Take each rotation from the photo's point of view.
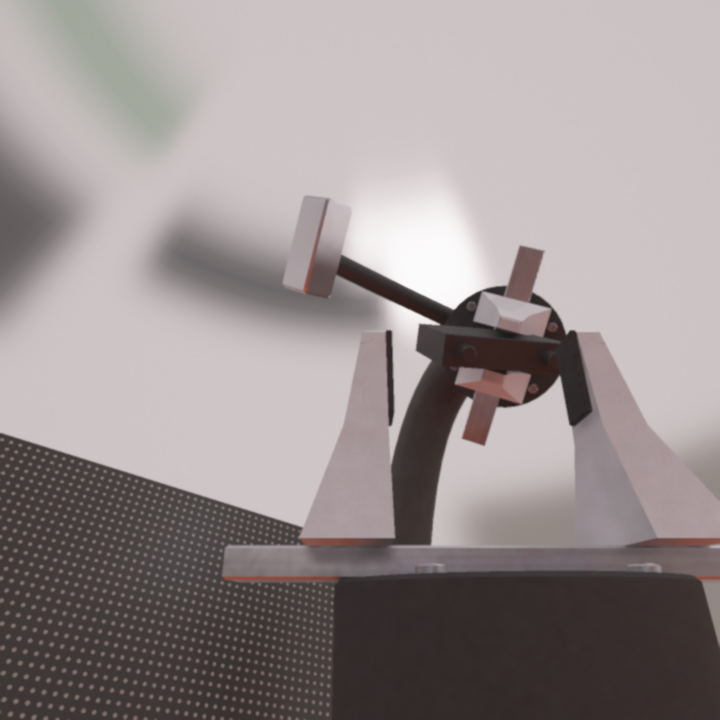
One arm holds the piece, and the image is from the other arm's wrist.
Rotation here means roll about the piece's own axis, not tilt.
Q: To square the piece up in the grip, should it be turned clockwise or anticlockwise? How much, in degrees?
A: 9.3° clockwise
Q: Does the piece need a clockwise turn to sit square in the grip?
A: yes
